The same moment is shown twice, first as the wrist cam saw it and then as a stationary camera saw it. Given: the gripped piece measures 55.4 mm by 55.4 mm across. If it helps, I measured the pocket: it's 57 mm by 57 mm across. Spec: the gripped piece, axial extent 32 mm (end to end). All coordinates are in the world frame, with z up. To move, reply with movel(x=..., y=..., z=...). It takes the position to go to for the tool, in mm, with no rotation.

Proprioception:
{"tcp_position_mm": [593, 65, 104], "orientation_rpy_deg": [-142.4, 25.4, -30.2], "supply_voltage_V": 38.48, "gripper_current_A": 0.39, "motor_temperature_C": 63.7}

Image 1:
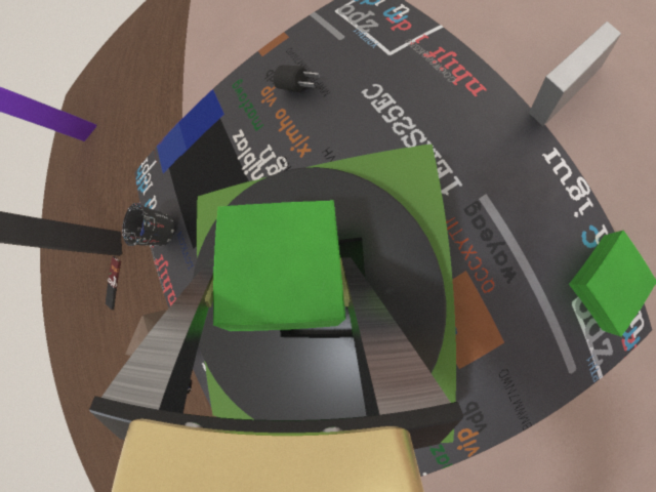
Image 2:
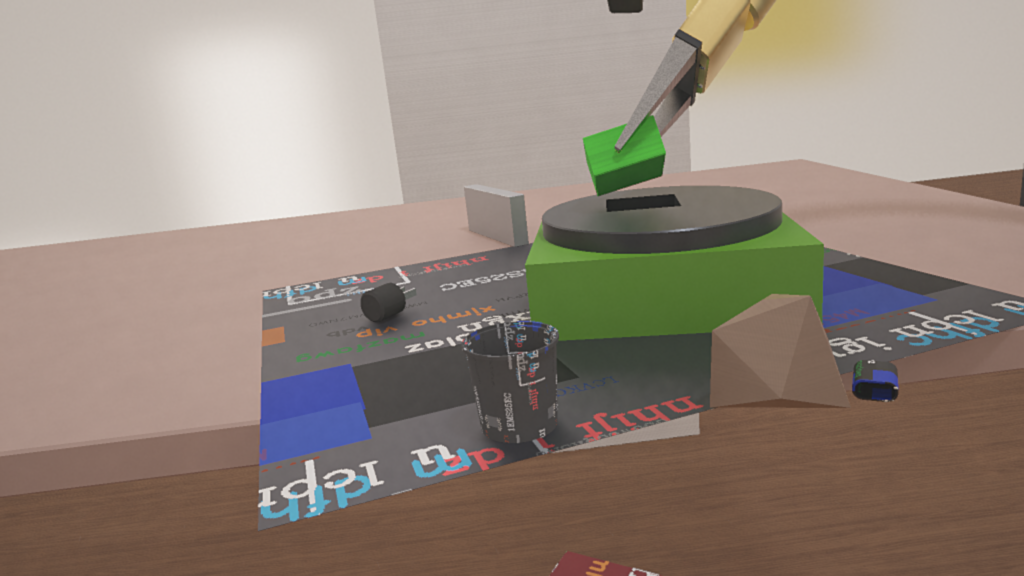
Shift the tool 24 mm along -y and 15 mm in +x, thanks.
movel(x=608, y=41, z=104)
